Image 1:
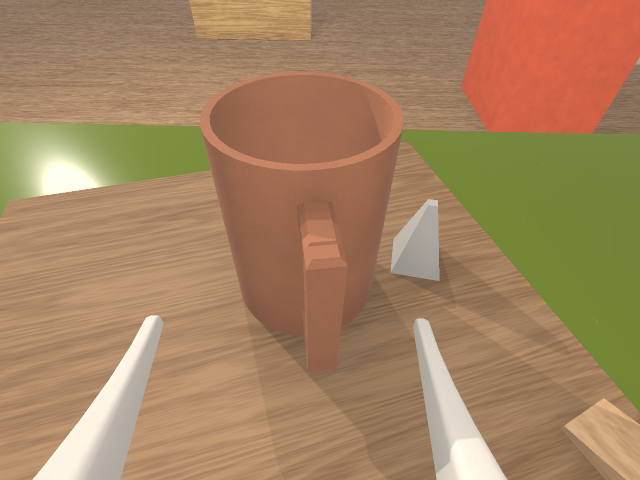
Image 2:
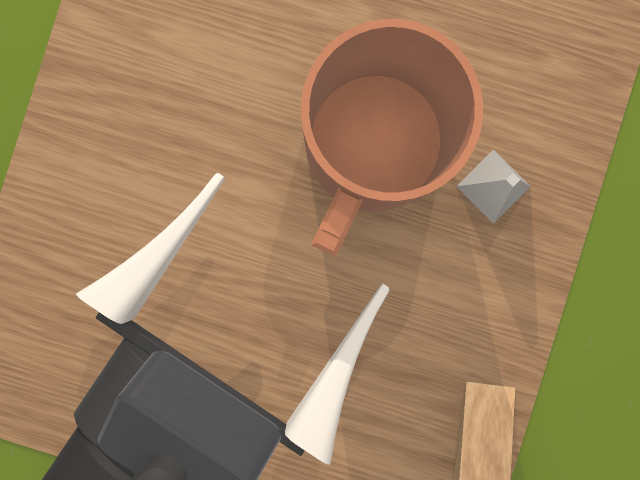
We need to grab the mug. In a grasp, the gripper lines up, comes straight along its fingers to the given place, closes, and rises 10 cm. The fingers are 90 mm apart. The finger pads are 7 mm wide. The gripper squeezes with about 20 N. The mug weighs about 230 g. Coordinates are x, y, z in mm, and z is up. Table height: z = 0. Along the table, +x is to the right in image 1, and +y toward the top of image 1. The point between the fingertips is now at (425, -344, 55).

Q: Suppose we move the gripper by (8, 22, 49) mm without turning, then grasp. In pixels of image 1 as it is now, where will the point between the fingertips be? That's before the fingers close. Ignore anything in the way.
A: (311, 170)

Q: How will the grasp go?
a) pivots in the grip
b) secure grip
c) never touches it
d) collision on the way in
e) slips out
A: c
